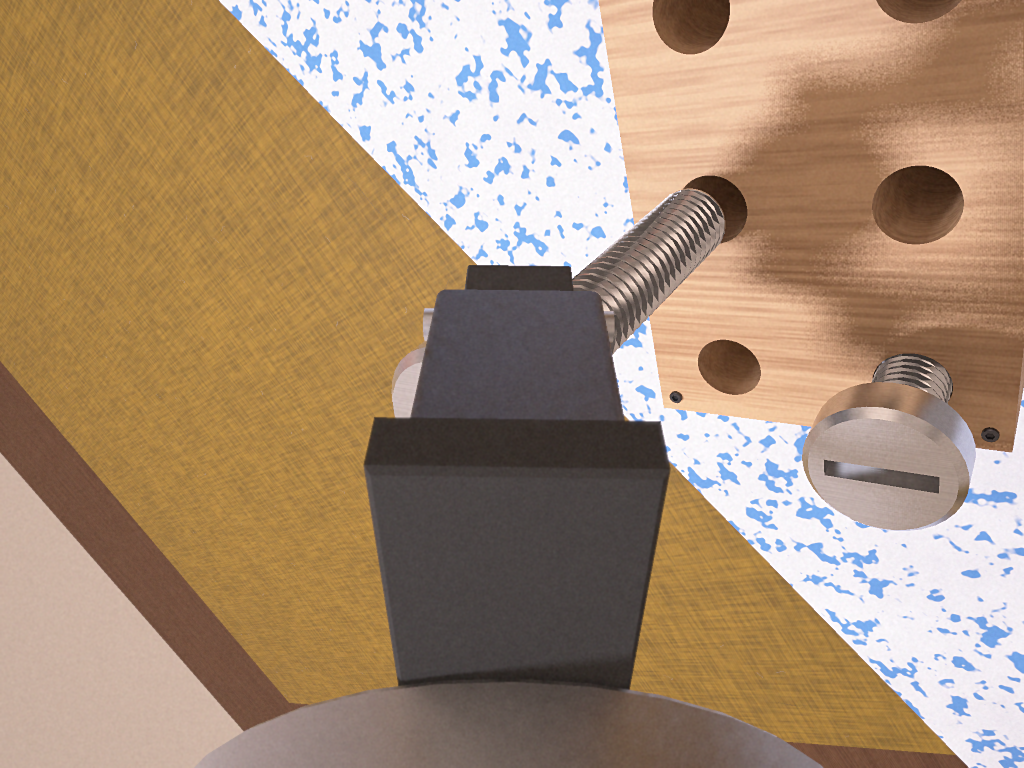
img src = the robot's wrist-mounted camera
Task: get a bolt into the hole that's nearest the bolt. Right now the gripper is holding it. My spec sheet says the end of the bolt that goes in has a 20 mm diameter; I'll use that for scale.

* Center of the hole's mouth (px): [711, 210]
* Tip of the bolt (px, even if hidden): [693, 220]
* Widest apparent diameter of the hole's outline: 72 px
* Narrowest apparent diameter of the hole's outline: 66 px
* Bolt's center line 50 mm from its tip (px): [609, 299]
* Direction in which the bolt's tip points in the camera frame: [0.55, -0.52, 0.65]
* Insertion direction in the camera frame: [0.52, -0.54, 0.66]
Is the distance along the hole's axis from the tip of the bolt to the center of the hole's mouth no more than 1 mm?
No
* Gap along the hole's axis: 6.5 mm
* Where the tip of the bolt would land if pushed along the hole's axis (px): [701, 212]
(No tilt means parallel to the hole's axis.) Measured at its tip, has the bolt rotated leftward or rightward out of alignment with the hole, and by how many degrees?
Rightward, 2°
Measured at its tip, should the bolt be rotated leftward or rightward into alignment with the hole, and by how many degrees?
Leftward, 2°
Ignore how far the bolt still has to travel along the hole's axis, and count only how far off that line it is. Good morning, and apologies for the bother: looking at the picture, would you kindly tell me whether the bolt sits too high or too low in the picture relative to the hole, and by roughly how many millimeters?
Too low, by 1.2 mm
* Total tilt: 2 degrees
